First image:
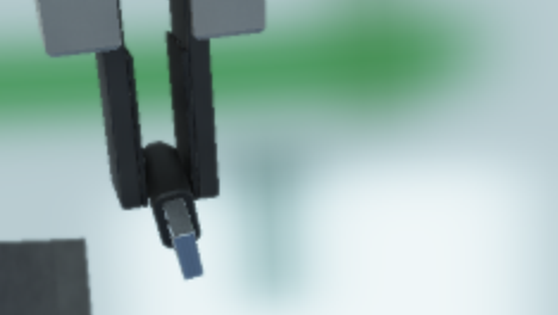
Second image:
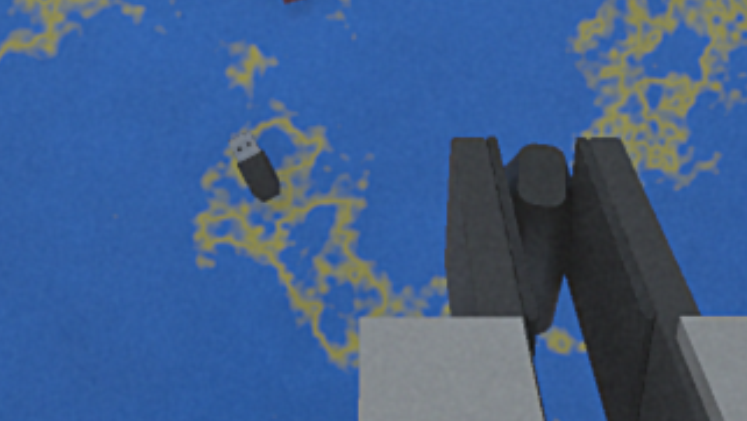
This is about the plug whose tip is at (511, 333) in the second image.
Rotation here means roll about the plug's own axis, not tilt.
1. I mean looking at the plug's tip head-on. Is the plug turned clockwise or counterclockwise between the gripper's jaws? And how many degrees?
Counterclockwise, 9.1°

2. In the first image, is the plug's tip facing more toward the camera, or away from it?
Toward
